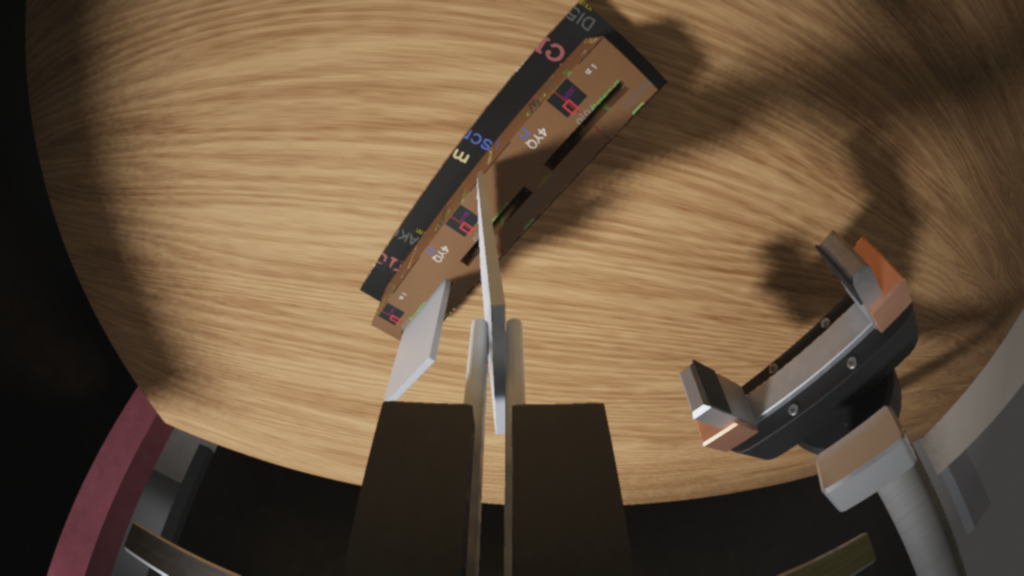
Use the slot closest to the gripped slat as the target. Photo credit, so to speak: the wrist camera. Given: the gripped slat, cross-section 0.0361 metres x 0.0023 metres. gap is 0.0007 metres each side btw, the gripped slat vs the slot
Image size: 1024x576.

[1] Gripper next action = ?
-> Tilt the gripped slat's tail end 6° left, pivoting on its tip. Twist it 38° clockwise, as seen from its tail end. Move the gripped slat 4.2 mm right and 3.7 mm to the far side. Then push it straight in.
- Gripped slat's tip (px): x=482, y=224
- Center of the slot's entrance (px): x=494, y=228
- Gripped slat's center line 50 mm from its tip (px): x=492, y=320
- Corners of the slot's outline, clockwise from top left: x=524, y=186, x=532, y=192, x=468, y=266, x=459, y=261
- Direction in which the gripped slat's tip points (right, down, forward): [-0.09, -0.57, 0.81]
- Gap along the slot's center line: 5.4 mm
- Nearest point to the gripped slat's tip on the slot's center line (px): x=493, y=235
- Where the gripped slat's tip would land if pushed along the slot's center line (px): x=483, y=217
